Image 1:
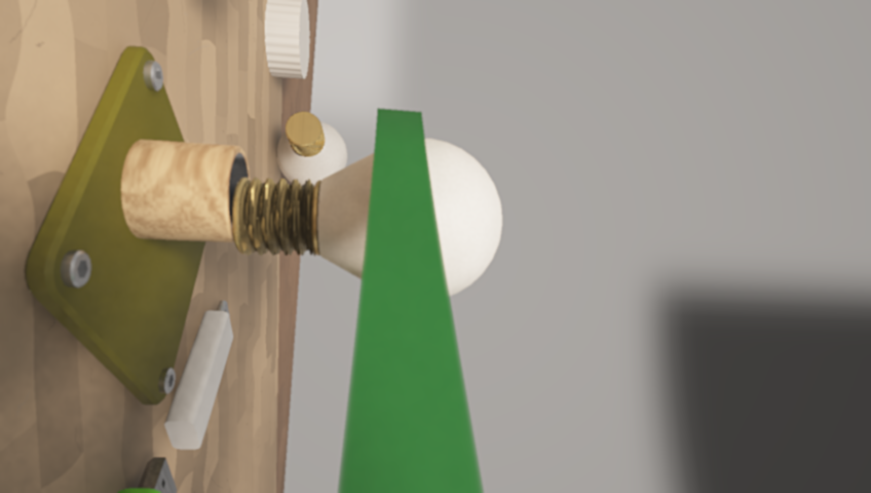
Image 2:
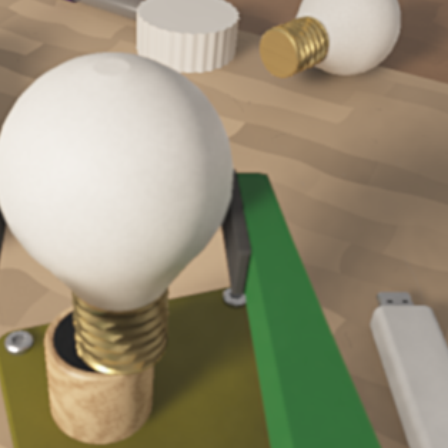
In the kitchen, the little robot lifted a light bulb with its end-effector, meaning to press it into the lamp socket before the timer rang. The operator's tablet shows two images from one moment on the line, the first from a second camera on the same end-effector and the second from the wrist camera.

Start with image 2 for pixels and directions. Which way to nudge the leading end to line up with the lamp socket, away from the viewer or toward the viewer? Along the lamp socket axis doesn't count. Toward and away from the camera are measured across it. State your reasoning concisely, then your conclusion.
Image 2: leading end at (122, 342), lamp socket at (100, 336)
Image 1: leading end at (241, 216), lamp socket at (239, 194)
Let g be the gap along the axis, d the offset away from image 2's camera, and s the offset to the right in image 2
s ≈ 4.1 mm
In image 2 it looks -1.3 mm out along the axis: 0.68 g + 0.73 d - 0.02 s = -1.3
In image 1 it looks 0.6 mm out along the axis: 0.97 g + 0.19 d + 0.14 s = 0.6
Solving: g = 0.4 mm, d = -2.1 mm
Final answer: Away
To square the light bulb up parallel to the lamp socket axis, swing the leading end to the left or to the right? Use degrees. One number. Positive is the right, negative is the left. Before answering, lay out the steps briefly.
Leading end at (122, 342)
50 mm back along its center line: (112, 103)
If it were straight, that would be at (123, 103)
The difference has a component of 10.8 px to the left
At about 7.09 px/mm, that's 10.8 / 7.09 = 1.5 mm
Its rear end leans asin(1.5 / 50) = 2° that way, so its leading end points to the right
Final answer: -2
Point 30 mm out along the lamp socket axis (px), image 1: (382, 202)
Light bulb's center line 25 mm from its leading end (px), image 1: (360, 218)
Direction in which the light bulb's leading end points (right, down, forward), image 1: [-1.00, -0.02, -0.09]
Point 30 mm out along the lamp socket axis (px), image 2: (97, 209)
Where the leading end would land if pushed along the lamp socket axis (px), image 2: (122, 344)
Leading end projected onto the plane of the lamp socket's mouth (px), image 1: (240, 215)
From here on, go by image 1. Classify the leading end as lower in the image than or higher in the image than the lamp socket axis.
Lower
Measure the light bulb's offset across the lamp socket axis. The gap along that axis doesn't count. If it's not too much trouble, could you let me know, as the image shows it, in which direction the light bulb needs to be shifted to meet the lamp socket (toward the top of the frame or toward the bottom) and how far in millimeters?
Toward the top of the frame, 4.5 mm
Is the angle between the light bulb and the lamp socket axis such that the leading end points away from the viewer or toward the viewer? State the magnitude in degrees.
Away, 1°
